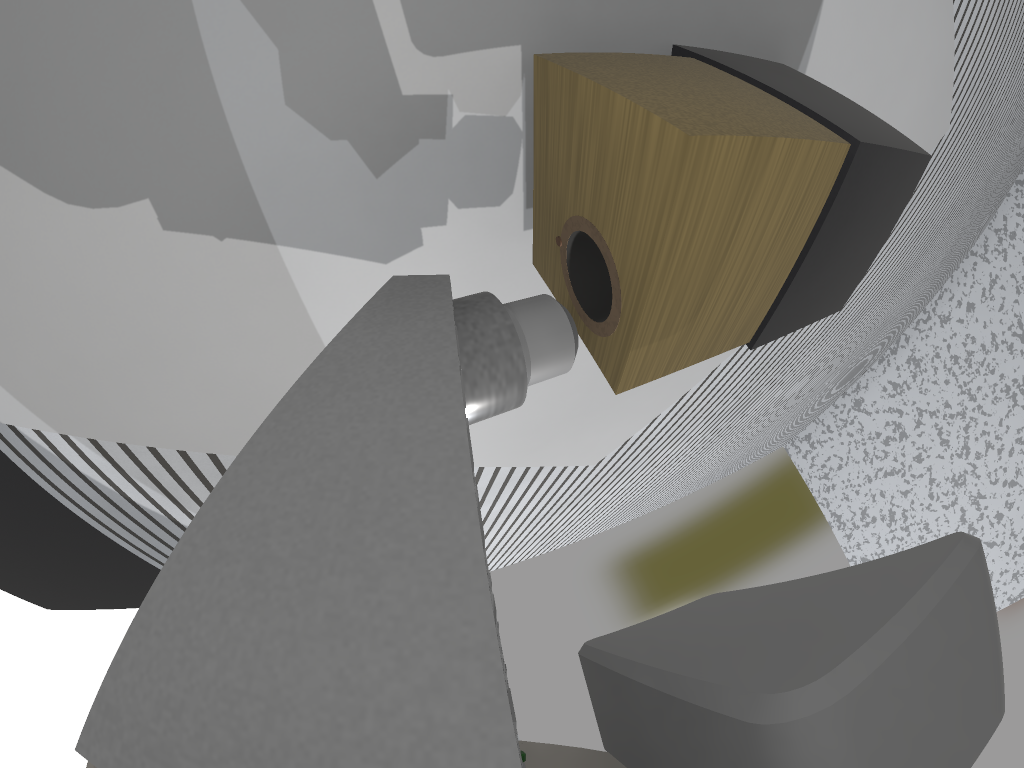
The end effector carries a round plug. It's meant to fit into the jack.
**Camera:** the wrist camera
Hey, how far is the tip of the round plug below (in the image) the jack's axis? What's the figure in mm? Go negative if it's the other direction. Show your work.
Tip at (562, 331), jack at (587, 277)
Gap along the axis ≈ 3.2 mm
Pushed straight in, it lands at (576, 326)
Its miss has a component of 44.6 px down in the image
Scale that way ≈ 5.36 px/mm
Offset = 44.6 / 5.36 = 8.3 mm
Answer: 8.3
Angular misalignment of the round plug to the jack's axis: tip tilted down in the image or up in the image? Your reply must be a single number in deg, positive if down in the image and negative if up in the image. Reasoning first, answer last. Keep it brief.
Tip at (562, 331)
20 mm back along its center line: (468, 359)
If it were straight, that would be at (465, 362)
The difference has a component of 2.5 px up in the image
At about 5.41 px/mm, that's 2.5 / 5.41 = 0.5 mm
Its tail end leans asin(0.5 / 20) = 1° that way, so its tip points down in the image
Answer: 1
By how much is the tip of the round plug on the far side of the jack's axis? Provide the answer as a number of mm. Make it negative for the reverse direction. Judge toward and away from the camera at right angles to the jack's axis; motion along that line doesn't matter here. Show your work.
Tip at (562, 331), jack at (587, 277)
Gap along the axis ≈ 3.2 mm
Pushed straight in, it lands at (576, 326)
Its miss has a component of 24.6 px farther from the camera
Scale that way ≈ 2.07 px/mm
Offset = 24.6 / 2.07 = 11.9 mm
Answer: 11.9
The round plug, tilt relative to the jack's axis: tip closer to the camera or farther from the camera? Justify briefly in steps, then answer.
If it were straight, the round plug would be seen about 71° from end-on
It's seen about 61° from end-on
Its tail end leans 71 - 61 = 10° closer to the camera, so its tip points farther from the camera
Answer: farther
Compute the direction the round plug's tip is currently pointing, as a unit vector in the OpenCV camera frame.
[0.89, -0.30, 0.34]
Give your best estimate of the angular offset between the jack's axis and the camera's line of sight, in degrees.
65 degrees
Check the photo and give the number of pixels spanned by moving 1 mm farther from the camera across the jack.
2.4
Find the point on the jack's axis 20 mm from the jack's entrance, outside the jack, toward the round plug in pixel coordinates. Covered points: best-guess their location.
(477, 308)
